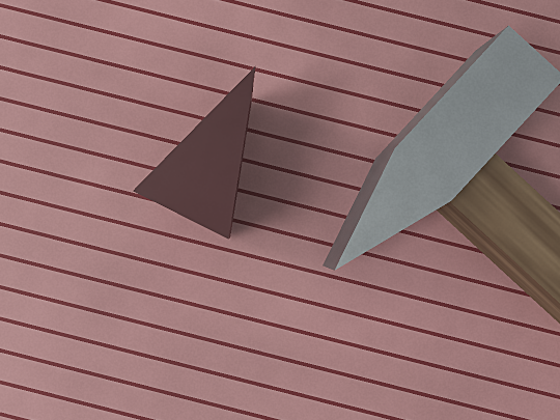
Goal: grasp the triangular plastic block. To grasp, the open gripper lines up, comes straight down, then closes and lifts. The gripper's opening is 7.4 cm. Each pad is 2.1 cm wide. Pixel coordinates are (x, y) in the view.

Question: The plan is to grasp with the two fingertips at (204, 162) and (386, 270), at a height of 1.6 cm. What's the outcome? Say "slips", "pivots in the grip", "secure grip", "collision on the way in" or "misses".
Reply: collision on the way in
